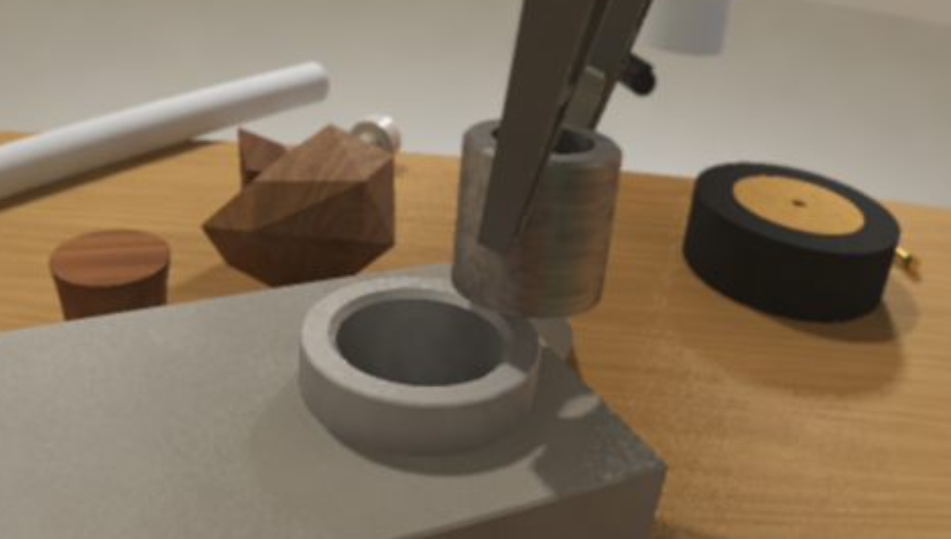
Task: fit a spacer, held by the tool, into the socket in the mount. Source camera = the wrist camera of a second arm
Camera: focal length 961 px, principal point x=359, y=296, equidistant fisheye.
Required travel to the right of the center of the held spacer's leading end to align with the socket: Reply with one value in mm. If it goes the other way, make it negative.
-15.3

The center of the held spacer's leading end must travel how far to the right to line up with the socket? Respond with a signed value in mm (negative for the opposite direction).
-15.3

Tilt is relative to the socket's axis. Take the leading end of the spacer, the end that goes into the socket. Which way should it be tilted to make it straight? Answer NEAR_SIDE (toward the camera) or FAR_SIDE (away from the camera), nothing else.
FAR_SIDE

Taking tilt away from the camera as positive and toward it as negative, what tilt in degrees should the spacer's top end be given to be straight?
-4°

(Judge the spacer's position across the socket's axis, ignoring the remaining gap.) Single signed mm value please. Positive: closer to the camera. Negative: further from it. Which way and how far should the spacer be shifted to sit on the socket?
9.0
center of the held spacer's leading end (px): x=526, y=284
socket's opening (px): x=421, y=333
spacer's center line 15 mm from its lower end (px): x=537, y=193
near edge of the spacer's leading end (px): x=526, y=317
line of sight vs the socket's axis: 59 degrees
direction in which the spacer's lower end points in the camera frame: [-0.04, 0.90, 0.43]
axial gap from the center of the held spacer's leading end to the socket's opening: 5.5 mm
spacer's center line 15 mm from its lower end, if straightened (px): x=538, y=195
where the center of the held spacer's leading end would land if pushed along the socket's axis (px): x=522, y=314
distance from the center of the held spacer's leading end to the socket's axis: 17.8 mm
